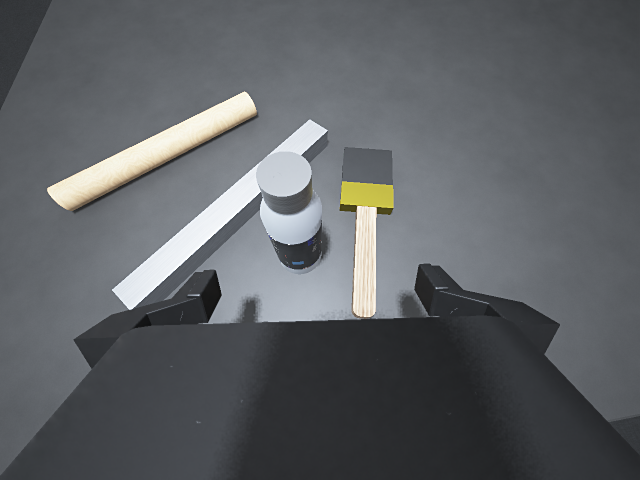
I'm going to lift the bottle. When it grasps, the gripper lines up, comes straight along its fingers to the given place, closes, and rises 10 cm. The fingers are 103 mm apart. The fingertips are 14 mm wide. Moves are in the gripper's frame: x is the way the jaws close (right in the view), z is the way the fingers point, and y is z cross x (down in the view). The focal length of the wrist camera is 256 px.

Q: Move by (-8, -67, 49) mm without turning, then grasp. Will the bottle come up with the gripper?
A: No
